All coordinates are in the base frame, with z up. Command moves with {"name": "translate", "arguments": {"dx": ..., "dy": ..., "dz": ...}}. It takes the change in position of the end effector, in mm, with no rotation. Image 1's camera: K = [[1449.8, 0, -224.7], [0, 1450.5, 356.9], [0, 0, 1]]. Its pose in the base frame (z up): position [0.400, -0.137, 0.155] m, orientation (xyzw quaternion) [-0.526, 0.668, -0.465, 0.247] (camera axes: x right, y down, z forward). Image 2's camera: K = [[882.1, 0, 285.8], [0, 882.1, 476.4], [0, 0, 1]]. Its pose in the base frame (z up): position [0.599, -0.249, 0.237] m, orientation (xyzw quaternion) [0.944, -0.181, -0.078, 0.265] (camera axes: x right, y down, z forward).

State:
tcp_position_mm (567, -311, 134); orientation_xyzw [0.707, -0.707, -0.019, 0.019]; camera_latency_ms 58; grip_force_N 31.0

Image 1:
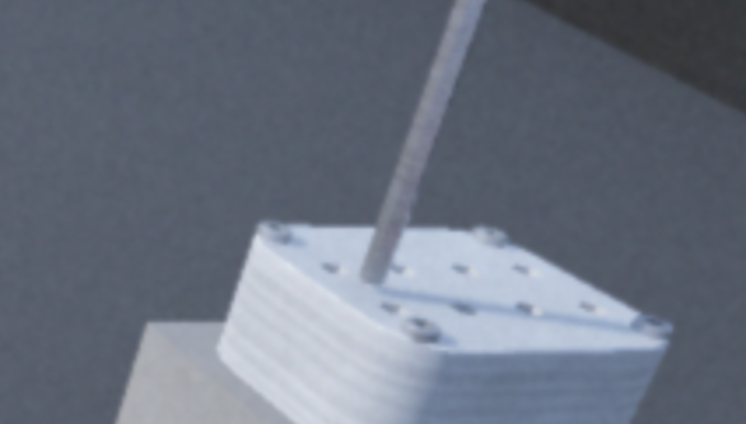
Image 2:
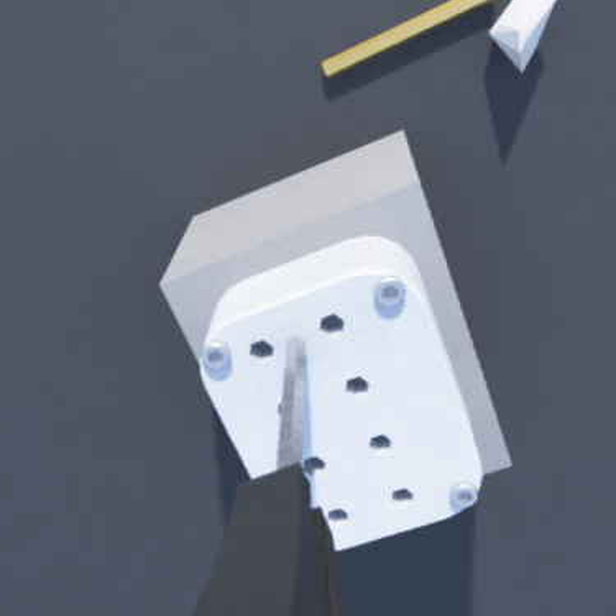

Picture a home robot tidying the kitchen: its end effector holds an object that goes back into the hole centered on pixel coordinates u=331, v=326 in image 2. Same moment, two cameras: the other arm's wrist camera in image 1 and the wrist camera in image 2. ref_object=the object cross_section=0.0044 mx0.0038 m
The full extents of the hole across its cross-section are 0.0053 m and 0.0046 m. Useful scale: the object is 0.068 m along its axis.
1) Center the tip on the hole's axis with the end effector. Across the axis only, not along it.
{"name": "translate", "arguments": {"dx": 8, "dy": 1, "dz": 0}}

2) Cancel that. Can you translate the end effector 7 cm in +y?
{"name": "translate", "arguments": {"dx": 0, "dy": 70, "dz": 0}}
